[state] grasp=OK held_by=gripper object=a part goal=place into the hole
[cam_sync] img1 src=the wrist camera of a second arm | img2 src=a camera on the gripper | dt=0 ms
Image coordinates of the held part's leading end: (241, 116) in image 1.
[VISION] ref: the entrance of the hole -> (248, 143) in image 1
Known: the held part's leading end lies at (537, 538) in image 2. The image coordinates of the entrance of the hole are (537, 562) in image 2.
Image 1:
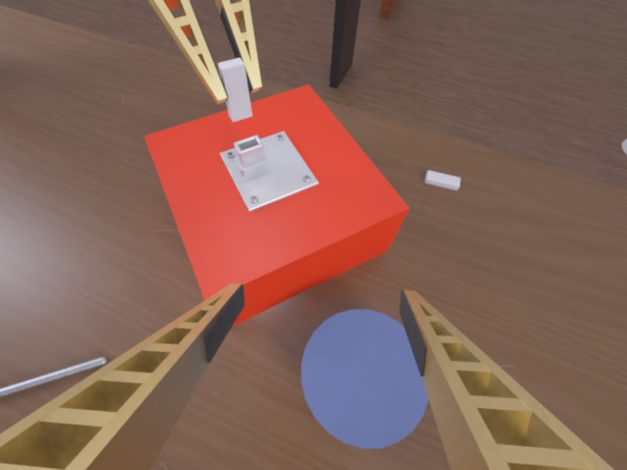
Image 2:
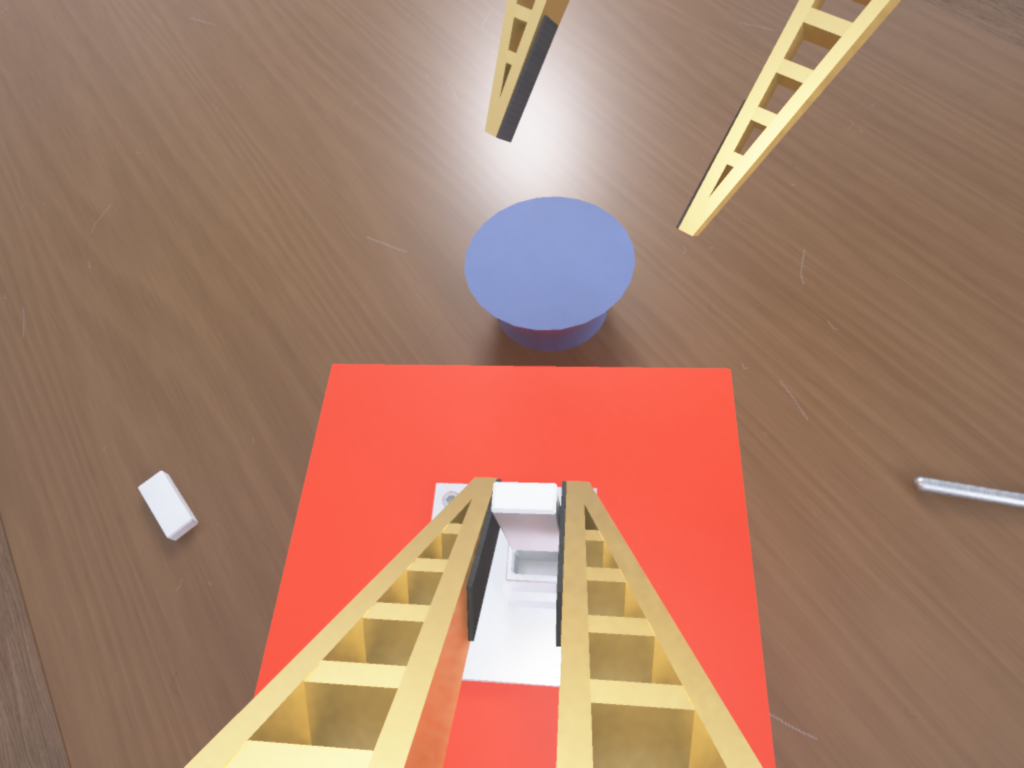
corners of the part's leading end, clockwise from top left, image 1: (230, 117), (248, 111), (251, 116), (233, 122)
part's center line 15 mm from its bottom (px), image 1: (236, 90)
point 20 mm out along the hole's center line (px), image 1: (242, 114)
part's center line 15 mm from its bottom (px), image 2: (531, 518)
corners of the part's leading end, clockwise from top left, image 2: (515, 527), (562, 529), (561, 549), (513, 548)
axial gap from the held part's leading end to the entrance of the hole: 19.1 mm
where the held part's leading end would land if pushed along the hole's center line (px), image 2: (542, 560)
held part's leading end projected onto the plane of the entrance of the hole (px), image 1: (247, 144)
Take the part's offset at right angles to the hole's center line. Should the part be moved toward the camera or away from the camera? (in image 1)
away from the camera
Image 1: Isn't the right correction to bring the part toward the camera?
No
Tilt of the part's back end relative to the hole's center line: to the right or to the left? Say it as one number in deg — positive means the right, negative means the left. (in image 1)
+1
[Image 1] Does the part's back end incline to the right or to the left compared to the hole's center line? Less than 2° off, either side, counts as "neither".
neither
